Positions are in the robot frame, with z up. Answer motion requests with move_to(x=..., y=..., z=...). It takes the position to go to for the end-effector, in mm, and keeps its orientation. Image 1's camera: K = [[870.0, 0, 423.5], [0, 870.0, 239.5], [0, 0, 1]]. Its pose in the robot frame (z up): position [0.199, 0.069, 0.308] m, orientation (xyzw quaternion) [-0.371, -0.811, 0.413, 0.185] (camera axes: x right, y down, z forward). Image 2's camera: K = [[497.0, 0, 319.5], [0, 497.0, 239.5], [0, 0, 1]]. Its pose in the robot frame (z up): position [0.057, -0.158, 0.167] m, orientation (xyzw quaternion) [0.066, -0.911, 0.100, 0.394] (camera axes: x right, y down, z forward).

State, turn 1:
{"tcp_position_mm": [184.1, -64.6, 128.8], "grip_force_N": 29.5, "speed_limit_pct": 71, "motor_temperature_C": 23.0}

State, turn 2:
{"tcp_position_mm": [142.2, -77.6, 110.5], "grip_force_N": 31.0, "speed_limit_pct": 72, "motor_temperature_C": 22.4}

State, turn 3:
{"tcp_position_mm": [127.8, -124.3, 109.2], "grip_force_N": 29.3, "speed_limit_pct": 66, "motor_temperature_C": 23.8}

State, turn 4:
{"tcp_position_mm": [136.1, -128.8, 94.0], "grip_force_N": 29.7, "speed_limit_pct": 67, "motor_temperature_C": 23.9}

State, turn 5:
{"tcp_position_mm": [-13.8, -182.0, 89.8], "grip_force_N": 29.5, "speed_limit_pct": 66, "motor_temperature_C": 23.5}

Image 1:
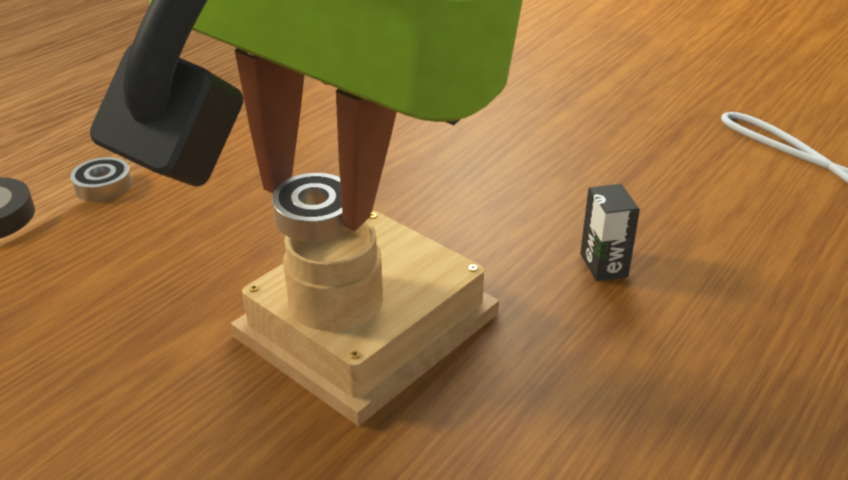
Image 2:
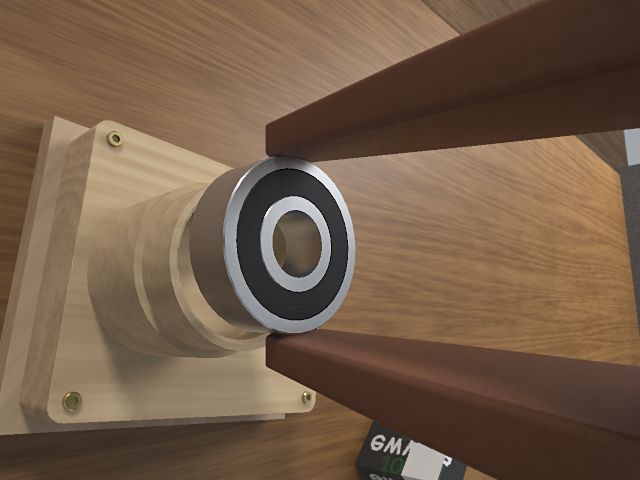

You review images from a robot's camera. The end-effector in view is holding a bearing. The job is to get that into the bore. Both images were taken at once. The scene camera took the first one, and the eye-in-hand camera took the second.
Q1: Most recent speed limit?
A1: 66%

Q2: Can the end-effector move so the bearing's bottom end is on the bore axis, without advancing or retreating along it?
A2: move_to(x=-21.2, y=-181.1, z=89.8)
